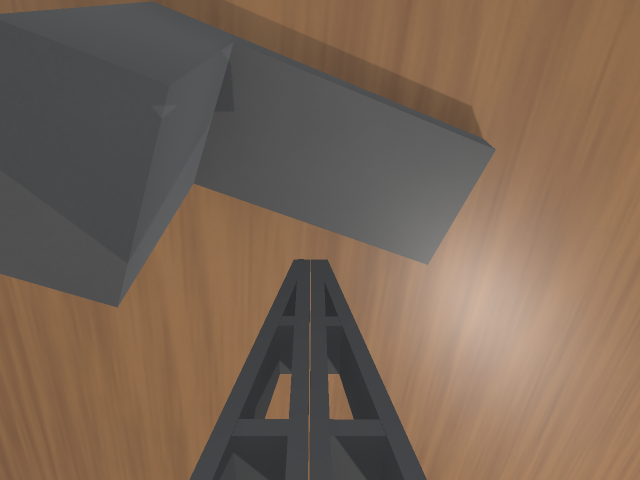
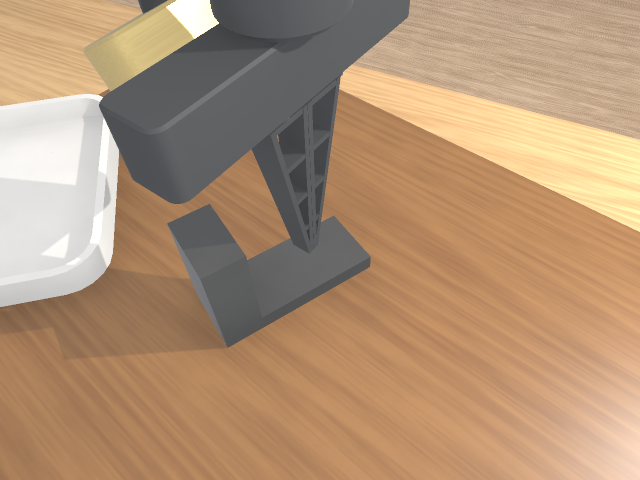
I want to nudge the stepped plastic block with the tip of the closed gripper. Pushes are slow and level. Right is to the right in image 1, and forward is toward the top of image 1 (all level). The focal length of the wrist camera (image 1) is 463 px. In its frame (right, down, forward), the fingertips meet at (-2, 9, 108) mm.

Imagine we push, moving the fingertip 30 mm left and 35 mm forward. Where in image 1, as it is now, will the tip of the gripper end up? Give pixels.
(154, 131)

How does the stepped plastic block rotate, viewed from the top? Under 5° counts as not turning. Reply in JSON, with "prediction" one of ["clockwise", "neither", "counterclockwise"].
{"prediction": "neither"}

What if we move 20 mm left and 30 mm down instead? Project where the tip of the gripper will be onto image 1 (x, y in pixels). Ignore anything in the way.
(243, 222)

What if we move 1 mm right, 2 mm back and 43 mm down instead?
(313, 210)

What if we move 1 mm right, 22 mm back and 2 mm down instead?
(315, 347)

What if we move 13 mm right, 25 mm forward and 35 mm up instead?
(399, 264)

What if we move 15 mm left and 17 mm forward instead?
(241, 215)

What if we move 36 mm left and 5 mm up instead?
(147, 293)

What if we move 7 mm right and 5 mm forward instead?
(339, 259)
